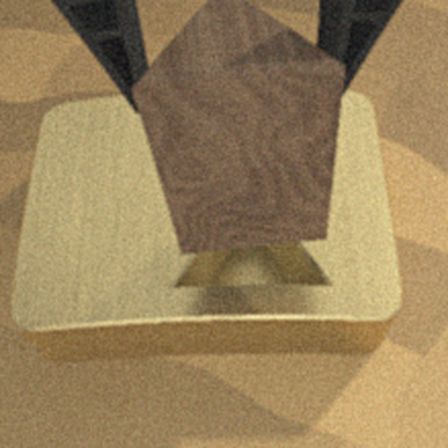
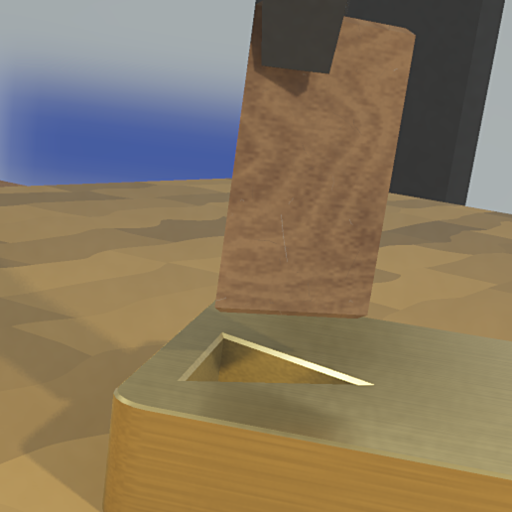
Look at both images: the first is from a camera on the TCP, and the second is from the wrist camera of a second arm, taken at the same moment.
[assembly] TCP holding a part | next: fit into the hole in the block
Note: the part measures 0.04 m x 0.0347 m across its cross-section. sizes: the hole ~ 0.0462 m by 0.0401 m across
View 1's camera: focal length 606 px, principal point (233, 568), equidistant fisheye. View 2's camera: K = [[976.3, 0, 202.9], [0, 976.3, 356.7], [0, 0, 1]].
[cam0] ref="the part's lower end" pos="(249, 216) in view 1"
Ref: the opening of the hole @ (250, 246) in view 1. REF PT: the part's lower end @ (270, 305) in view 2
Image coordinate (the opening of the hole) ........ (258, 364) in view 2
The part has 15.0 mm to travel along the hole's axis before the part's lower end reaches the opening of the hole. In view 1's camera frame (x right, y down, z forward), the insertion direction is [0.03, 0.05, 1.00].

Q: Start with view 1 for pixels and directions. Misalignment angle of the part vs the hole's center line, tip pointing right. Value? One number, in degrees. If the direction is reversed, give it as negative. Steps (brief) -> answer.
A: Tip at (249, 216)
50 mm back along its center line: (237, 91)
If it were straight, that would be at (248, 91)
The difference has a component of 10.4 px left
At about 4.68 px/mm, that's 10.4 / 4.68 = 2.2 mm
Its back end leans asin(2.2 / 50) = 3° that way, so its tip points right
So: 3
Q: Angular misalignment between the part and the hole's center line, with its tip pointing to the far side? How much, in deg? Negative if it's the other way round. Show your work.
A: If it were straight, the part would be seen about 36° from end-on
It's seen about 36° from end-on
Its back end leans 36 - 36 = 0°
So: 0
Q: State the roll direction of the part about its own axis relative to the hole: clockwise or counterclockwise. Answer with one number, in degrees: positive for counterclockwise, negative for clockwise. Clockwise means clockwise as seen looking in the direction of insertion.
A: 5
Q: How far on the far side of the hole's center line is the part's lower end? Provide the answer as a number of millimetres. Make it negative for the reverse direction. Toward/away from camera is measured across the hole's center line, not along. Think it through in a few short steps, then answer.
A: View 1: tip at (249, 216), hole at (250, 246)
View 2: tip at (270, 305), hole at (258, 364)
Let g be the gap along the axis, d the offset away from view 1's camera, and s the offset to the right in view 1
s ≈ 0.0 mm
In view 1 it looks 9.1 mm out along the axis: 0.55 g + 0.84 d = 9.1
In view 2 it looks 14.4 mm out along the axis: 0.96 g - 0.04 d - 0.27 s = 14.4
Solving: g = 15.0 mm, d = 1.0 mm
So: 1.0
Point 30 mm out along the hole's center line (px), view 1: (249, 187)
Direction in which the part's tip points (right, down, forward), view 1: [0.07, 0.05, 1.00]
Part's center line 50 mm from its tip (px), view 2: (302, 92)
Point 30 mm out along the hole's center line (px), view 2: (275, 243)
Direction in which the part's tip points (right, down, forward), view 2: [-0.13, 0.96, 0.23]
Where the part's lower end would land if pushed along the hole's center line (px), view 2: (262, 365)
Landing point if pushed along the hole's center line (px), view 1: (250, 244)
